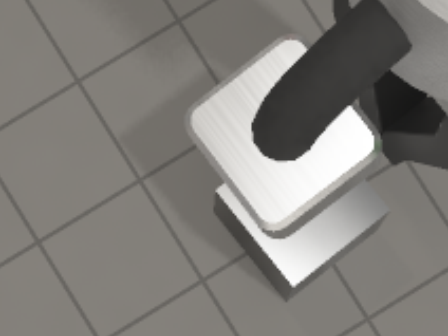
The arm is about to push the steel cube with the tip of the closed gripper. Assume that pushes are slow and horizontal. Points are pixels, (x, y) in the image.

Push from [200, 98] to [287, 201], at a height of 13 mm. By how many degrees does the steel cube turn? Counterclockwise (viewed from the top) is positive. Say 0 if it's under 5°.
0
